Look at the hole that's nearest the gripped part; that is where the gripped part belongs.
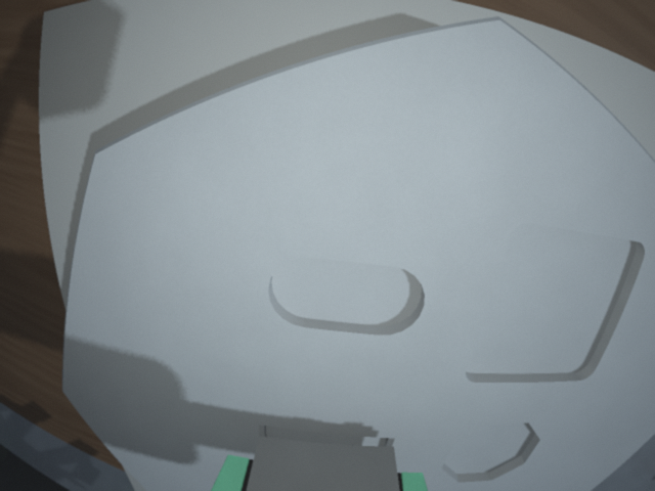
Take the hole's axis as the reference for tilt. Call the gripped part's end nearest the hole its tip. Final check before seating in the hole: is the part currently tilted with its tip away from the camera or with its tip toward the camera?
It is tilted with its tip 2° away from the camera.
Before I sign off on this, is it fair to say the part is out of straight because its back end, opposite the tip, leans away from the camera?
No
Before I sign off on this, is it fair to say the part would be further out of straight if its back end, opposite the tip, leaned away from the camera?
No
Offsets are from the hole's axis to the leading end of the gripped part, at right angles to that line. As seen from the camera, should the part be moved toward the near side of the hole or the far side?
far
